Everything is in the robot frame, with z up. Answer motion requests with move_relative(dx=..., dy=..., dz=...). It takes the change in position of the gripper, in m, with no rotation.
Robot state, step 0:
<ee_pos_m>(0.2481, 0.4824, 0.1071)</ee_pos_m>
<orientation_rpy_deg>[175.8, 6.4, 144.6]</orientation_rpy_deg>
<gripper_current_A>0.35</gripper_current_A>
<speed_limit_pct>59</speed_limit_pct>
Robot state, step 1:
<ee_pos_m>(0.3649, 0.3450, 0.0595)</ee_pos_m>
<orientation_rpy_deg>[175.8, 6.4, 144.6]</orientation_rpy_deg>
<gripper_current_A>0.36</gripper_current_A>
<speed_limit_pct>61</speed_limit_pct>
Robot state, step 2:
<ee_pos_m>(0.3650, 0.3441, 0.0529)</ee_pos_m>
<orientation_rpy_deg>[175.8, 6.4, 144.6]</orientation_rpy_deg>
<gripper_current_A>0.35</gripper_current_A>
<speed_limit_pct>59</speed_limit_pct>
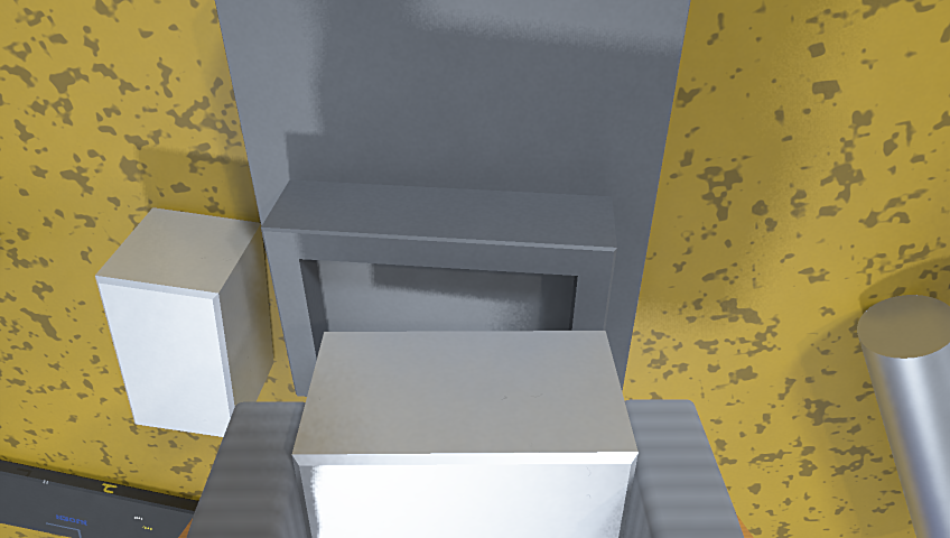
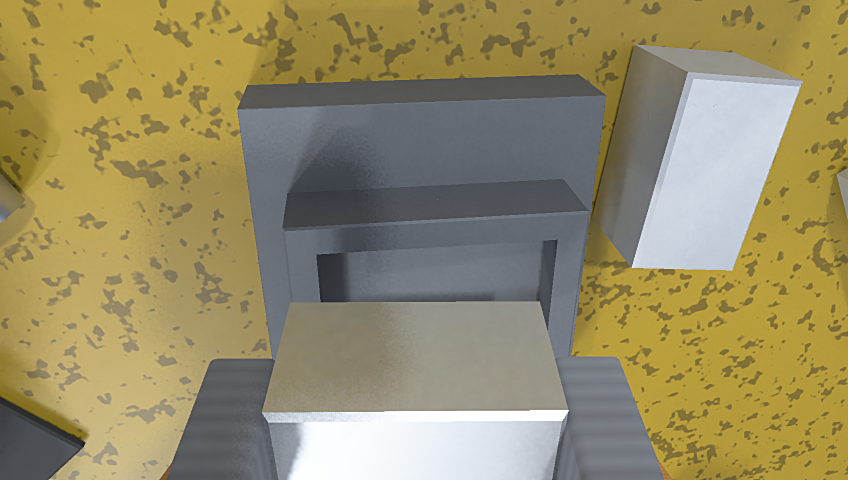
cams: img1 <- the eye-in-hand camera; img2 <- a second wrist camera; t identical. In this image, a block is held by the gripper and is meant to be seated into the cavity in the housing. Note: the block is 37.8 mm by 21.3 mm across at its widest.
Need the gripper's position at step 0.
(0.2481, 0.4824, 0.1071)
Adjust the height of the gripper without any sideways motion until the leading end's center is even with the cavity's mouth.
move_relative(dx=0.0000, dy=0.0000, dz=-0.0116)
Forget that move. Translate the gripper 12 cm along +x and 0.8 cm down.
move_relative(dx=0.1200, dy=0.0000, dz=-0.0080)
